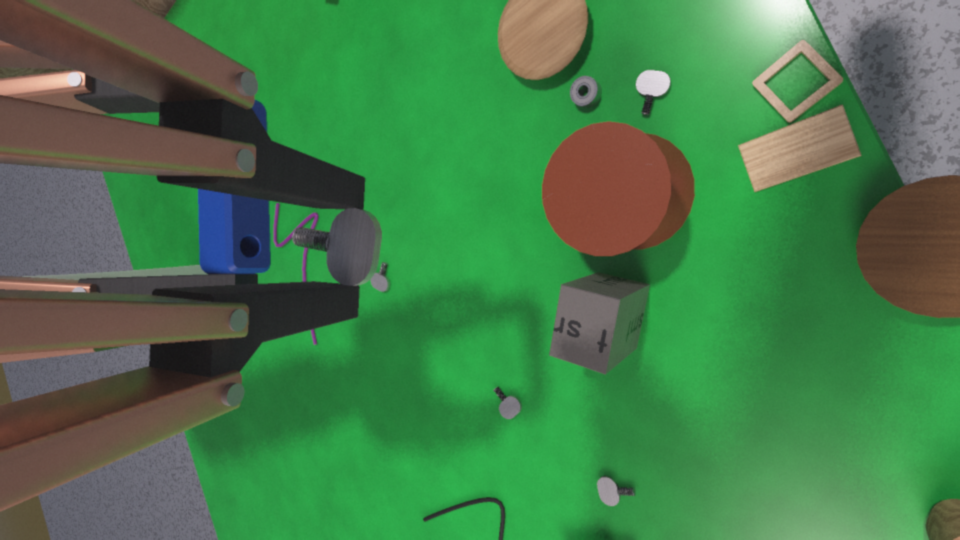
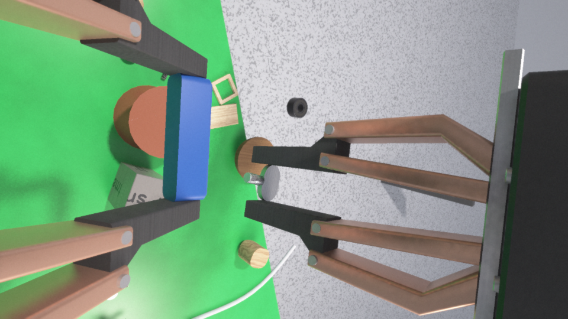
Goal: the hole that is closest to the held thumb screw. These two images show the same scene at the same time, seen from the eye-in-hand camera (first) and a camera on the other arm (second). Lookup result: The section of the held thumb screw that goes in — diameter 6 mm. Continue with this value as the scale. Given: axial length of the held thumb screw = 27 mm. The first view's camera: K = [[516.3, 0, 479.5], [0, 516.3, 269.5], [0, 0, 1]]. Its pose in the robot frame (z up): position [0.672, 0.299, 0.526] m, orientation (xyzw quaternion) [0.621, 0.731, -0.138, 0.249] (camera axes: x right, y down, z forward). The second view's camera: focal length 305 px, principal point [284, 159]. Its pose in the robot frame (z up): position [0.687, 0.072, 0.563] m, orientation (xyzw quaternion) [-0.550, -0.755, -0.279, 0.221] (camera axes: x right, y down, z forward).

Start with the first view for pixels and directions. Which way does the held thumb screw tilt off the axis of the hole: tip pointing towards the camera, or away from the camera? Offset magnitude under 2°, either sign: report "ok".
Towards
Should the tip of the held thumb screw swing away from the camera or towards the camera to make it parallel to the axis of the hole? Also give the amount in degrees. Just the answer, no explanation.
Away, 9°
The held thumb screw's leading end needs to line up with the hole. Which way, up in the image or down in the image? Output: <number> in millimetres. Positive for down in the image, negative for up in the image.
1.7
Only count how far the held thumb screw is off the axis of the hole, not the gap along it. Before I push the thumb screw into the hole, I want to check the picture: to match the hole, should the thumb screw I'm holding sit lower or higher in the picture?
lower
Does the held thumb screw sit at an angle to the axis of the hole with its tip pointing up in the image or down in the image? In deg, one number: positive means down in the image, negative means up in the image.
-13
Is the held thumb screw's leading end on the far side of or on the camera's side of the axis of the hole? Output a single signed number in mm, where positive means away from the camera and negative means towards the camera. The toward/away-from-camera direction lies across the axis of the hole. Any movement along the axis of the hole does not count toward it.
-2.0
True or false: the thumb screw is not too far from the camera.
True
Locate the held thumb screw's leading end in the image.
[298, 236]
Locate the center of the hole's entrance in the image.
[250, 246]
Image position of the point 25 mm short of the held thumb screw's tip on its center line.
[369, 250]
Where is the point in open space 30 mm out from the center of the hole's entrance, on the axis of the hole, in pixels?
[313, 240]
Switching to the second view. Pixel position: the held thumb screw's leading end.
[247, 177]
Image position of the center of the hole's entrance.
[201, 180]
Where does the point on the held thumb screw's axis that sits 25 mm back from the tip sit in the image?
[274, 184]
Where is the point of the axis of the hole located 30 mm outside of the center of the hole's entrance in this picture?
[249, 179]
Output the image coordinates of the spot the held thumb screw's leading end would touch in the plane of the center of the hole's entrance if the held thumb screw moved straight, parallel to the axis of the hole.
[203, 178]
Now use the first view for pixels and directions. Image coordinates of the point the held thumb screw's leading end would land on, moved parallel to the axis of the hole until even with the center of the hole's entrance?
[244, 241]
